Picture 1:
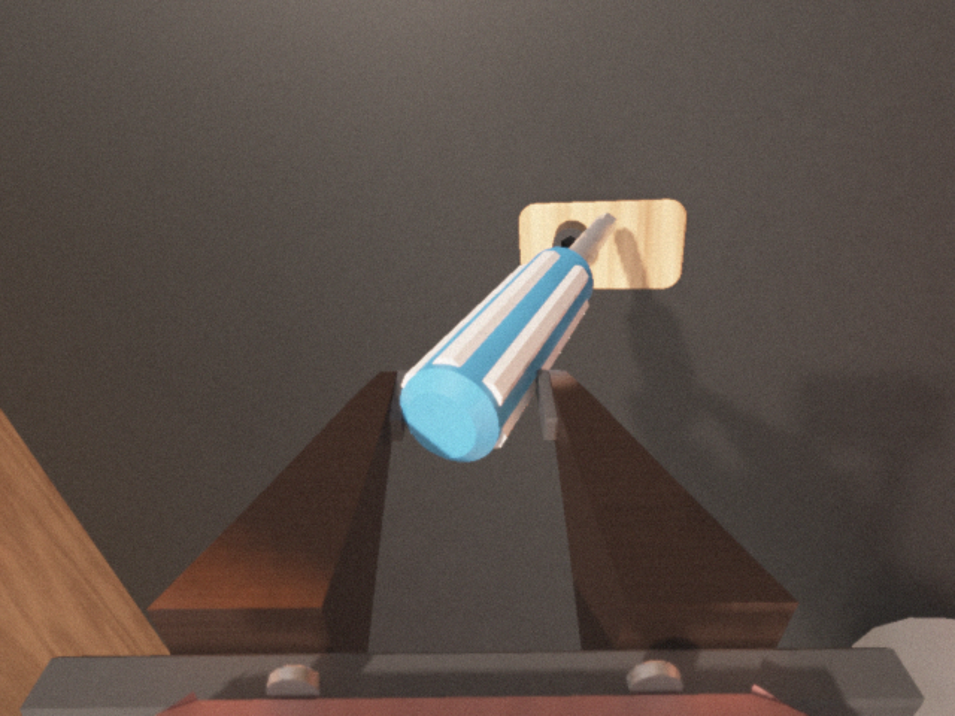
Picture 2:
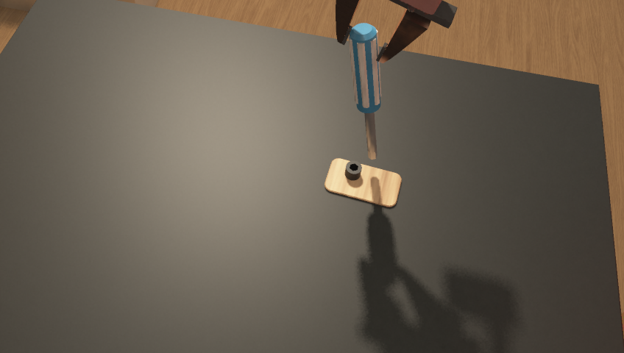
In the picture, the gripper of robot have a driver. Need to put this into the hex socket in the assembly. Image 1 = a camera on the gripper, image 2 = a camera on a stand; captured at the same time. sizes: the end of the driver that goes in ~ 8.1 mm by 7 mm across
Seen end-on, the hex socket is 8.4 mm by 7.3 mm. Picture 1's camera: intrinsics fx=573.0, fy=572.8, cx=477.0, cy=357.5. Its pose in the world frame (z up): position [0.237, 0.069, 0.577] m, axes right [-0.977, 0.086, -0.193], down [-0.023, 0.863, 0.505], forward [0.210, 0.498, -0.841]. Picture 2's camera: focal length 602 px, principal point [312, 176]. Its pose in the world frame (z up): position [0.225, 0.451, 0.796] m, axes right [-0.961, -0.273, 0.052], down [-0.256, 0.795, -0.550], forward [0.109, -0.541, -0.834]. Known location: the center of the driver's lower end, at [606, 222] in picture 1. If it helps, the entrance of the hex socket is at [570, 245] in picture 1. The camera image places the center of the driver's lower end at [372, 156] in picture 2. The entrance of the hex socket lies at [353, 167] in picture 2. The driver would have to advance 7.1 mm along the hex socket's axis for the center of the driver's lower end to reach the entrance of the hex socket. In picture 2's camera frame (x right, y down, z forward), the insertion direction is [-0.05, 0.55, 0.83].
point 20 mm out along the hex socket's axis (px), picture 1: [567, 264]
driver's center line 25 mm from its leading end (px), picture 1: [591, 241]
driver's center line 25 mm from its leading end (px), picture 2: [371, 137]
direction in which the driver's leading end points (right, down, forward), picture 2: [0.13, 0.63, 0.77]
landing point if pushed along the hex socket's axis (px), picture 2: [371, 161]
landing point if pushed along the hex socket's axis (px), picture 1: [606, 216]
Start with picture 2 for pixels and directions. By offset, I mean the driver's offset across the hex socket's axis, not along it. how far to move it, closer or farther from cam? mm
closer, 10.3 mm
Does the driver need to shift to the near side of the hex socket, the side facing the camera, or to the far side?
near
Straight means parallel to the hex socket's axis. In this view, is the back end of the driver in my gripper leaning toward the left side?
Yes
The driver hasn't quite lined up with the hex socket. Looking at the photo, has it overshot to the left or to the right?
It has overshot to the right.
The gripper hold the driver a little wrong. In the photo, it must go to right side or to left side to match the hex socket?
Left side
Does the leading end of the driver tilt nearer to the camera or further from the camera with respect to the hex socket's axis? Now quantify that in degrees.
nearer, 3.7 degrees
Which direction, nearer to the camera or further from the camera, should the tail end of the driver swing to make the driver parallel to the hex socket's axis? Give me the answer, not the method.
nearer
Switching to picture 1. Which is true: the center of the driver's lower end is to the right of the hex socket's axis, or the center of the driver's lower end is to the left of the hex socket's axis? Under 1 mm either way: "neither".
right
